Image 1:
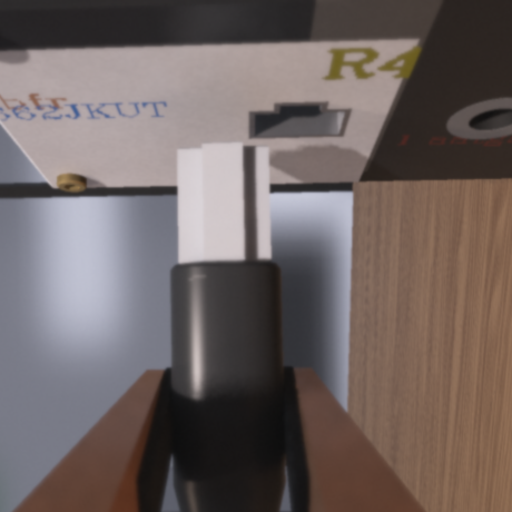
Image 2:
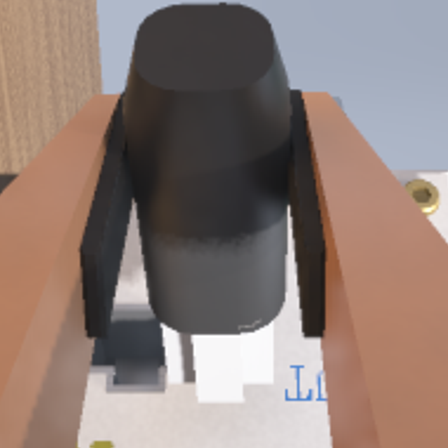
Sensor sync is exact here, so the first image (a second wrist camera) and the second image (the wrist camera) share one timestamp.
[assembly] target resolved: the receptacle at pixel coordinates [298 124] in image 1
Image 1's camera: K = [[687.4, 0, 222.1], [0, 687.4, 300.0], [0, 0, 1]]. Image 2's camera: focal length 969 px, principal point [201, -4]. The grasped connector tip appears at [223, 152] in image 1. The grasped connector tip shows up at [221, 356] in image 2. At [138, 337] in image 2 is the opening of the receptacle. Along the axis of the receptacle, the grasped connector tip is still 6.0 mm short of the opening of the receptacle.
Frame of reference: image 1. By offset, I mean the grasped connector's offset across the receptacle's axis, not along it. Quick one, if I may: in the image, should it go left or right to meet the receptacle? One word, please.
right
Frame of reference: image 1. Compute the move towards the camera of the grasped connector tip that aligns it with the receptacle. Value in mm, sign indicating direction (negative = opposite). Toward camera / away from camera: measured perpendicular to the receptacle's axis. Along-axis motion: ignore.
-4.9
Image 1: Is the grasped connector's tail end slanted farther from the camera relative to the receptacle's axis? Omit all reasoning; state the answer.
Yes
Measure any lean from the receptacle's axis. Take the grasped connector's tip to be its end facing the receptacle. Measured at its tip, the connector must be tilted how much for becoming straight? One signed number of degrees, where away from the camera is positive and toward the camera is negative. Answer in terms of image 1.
+8°
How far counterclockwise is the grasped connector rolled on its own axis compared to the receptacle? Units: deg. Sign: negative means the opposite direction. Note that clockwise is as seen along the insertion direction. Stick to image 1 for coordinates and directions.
0
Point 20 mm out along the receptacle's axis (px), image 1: [302, 263]
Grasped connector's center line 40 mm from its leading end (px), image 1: [229, 460]
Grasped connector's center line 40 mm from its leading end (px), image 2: [207, 116]
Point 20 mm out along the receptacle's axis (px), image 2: [122, 261]
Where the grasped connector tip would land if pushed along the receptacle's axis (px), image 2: [222, 376]
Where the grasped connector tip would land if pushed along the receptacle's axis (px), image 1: [223, 110]
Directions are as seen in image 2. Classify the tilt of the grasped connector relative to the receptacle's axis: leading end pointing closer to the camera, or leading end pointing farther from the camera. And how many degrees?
Closer, 8°
